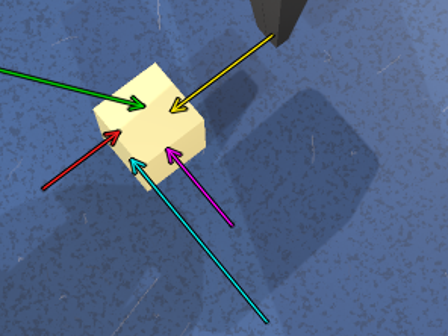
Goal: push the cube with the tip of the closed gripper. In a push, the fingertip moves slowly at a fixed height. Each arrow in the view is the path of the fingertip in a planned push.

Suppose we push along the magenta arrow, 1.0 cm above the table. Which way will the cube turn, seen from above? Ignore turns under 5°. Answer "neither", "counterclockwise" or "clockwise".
neither
